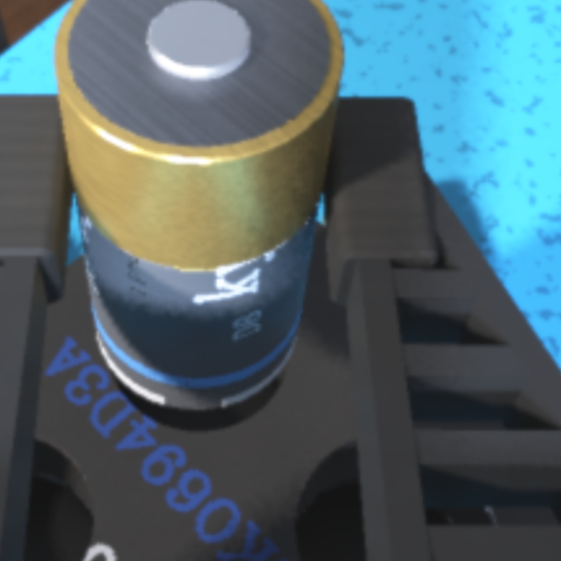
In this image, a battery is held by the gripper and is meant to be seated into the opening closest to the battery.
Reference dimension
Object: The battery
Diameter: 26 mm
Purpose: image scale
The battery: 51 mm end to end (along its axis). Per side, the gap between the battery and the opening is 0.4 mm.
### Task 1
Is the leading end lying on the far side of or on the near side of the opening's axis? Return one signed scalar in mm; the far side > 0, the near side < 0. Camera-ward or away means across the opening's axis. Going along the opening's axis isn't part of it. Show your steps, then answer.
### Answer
Leading end at (197, 315), opening at (198, 345)
Gap along the axis ≈ 18.9 mm
Pushed straight in, it lands at (196, 379)
Its miss has a component of 34.2 px to the near side
Scale that way ≈ 6.29 px/mm
Offset = 34.2 / 6.29 = 5.4 mm
So: -5.4
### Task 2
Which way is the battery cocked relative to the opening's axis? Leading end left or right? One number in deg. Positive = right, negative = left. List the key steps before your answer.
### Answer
Leading end at (197, 315)
50 mm back along its center line: (199, 43)
If it were straight, that would be at (199, 43)
The difference has a component of 0.0 px left
At about 11.23 px/mm, that's 0.0 / 11.23 = 0.0 mm
Its back end leans asin(0.0 / 50) = 0° that way
So: 0
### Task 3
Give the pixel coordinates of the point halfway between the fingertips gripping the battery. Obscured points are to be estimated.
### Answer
(198, 122)
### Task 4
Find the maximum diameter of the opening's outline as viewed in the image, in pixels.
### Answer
182
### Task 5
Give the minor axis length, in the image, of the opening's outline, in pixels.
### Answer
163
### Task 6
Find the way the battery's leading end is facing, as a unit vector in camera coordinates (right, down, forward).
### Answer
[-0.01, 0.59, 0.81]
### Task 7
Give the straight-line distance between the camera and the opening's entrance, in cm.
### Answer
15.2 cm
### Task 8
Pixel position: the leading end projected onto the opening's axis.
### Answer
(199, 279)
